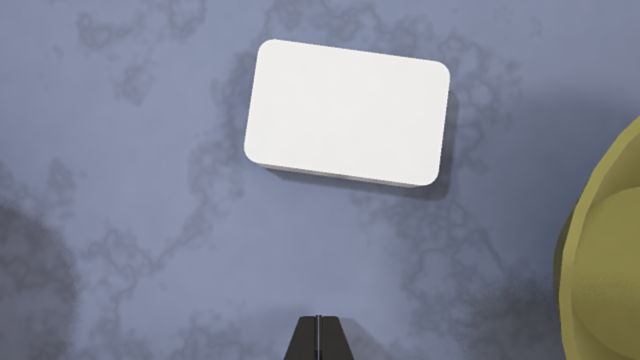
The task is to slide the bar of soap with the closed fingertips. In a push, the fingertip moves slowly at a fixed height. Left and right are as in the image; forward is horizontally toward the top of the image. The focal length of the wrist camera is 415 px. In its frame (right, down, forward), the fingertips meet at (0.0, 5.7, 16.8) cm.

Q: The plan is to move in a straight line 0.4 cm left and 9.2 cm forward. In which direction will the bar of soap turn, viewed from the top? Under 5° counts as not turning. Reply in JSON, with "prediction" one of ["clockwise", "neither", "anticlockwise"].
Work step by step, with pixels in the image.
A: The push goes from (318, 321) to (308, 96).
In the image, it goes mostly up.
The center of mass is at (345, 117).
The push's line passes left of the center of mass.
Pushing up, left of the center of mass, turns it clockwise.
Answer: {"prediction": "clockwise"}

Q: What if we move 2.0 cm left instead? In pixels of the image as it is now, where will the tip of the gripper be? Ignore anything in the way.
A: (269, 321)

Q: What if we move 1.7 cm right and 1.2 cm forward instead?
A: (361, 291)
